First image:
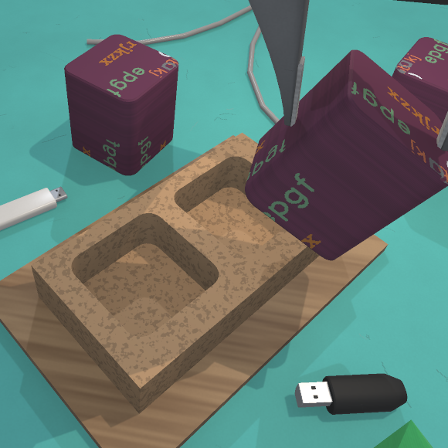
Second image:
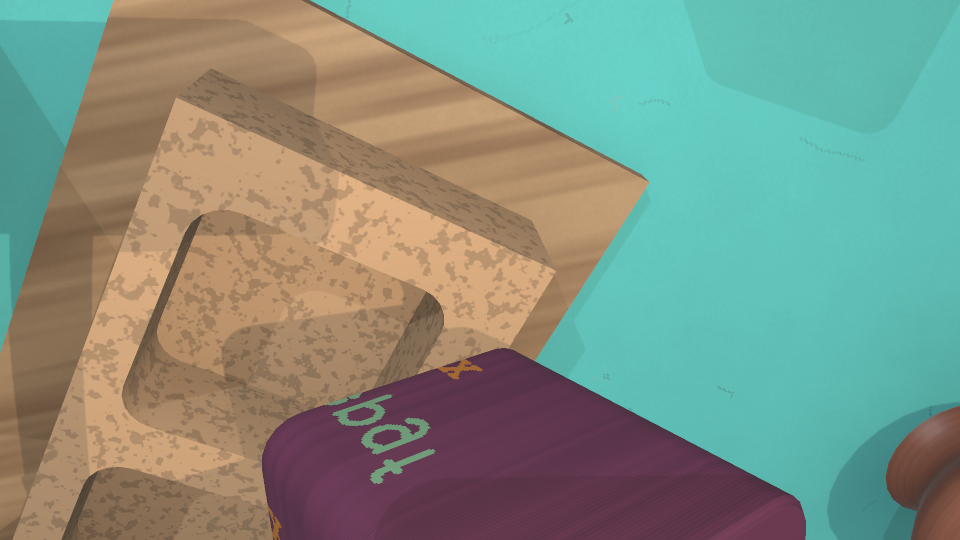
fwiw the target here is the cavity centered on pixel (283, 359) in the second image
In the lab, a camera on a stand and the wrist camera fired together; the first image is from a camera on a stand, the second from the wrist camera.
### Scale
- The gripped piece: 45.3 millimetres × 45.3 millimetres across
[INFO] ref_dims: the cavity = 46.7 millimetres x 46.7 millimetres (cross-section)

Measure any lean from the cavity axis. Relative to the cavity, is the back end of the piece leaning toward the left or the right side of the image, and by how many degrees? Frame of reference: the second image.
Toward the right side, 26 degrees

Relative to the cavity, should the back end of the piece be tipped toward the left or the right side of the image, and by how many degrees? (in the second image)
Toward the left side, 26 degrees

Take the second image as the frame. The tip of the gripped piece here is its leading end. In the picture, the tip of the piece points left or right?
left

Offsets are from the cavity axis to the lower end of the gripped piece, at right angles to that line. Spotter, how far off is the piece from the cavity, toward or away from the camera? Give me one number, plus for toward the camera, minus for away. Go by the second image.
-9.5 mm

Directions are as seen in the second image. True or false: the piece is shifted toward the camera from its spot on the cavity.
False

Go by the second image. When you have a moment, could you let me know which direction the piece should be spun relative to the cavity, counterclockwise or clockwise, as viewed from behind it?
Clockwise

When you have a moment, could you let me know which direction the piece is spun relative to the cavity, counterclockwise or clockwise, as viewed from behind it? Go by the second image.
Counterclockwise

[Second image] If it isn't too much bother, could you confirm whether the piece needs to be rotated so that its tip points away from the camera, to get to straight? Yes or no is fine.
No

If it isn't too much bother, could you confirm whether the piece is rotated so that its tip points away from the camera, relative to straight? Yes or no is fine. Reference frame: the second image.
Yes

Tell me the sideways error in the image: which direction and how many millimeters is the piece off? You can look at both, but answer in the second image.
Right, 23.6 mm

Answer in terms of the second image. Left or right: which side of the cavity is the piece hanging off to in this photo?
right
